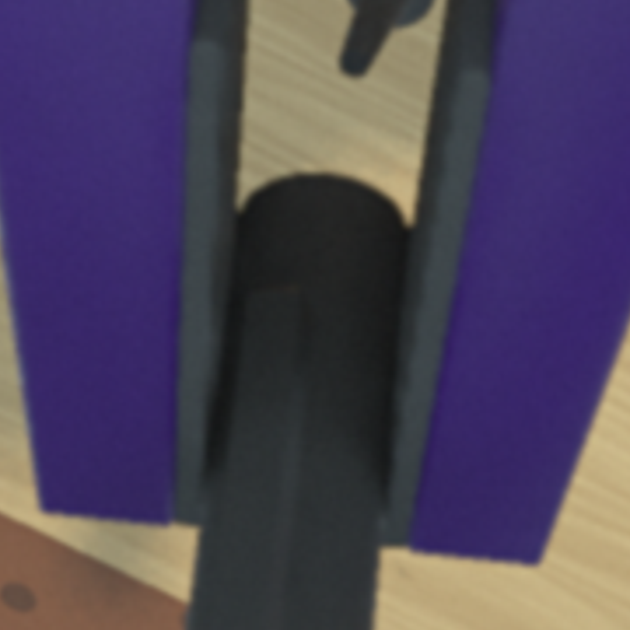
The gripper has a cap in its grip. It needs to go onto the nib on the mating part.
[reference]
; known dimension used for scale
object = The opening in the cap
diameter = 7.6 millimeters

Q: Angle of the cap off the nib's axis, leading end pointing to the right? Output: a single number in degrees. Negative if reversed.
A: -13.8

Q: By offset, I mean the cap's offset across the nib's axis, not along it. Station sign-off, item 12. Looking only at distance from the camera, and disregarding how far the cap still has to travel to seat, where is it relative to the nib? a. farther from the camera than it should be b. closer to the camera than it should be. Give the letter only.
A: a

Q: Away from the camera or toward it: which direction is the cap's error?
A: Away from the camera.

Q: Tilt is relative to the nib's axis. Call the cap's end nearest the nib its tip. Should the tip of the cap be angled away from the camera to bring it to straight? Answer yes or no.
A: yes

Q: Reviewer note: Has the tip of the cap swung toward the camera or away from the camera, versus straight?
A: The tip has swung 14.4° toward the camera.

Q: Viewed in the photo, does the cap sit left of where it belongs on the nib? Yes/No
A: No

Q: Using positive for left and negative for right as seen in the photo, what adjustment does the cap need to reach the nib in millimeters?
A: +2.1 mm

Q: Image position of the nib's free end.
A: (353, 64)

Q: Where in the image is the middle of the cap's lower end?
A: (323, 222)

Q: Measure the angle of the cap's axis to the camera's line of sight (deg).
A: 52.3°

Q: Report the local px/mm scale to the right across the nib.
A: 17.2

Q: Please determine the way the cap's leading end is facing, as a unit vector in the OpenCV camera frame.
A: [0.09, -0.86, 0.51]

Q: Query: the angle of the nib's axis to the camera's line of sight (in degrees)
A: 33.0°

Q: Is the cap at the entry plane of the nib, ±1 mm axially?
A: No

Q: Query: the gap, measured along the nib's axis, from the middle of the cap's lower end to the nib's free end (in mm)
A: 10.7 mm

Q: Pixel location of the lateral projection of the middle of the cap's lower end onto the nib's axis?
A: (309, 161)

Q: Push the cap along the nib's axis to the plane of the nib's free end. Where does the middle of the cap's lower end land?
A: (366, 123)

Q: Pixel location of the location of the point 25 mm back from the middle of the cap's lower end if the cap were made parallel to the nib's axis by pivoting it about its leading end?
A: (203, 500)
